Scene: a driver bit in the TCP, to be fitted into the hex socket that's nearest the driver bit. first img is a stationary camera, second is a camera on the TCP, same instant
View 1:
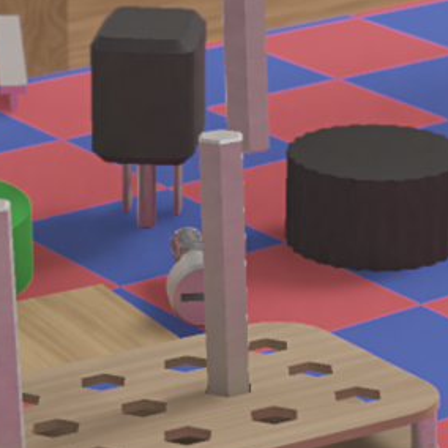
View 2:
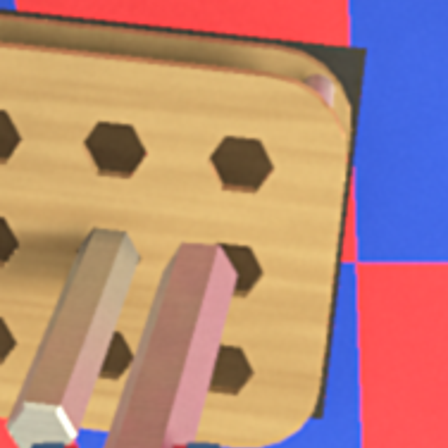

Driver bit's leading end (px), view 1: [248, 148]
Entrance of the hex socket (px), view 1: [265, 346]
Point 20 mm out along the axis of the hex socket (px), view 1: [263, 251]
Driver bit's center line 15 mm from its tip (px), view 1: [245, 74]
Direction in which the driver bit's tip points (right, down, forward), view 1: [0.04, 0.95, 0.31]
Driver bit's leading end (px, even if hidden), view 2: [200, 270]
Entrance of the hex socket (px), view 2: [240, 164]
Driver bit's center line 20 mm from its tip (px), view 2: [177, 348]
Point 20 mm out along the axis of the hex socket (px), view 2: [224, 224]
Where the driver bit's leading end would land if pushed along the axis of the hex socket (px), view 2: [237, 142]
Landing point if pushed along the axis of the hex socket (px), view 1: [254, 342]

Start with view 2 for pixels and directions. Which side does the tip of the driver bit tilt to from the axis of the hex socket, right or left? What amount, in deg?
0°

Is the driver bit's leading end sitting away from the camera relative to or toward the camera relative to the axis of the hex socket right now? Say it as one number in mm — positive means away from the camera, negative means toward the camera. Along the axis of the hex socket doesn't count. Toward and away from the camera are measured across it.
-3.3

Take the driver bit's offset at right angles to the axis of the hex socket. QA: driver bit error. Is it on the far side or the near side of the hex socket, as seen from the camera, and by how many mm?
Near side, 3.3 mm

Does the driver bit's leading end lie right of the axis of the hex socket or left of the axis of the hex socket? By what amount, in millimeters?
1.3 mm left

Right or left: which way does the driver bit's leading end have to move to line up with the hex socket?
Right

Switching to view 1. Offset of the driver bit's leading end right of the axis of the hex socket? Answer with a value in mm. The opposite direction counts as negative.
-2.4

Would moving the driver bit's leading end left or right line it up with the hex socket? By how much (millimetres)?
2.4 mm right
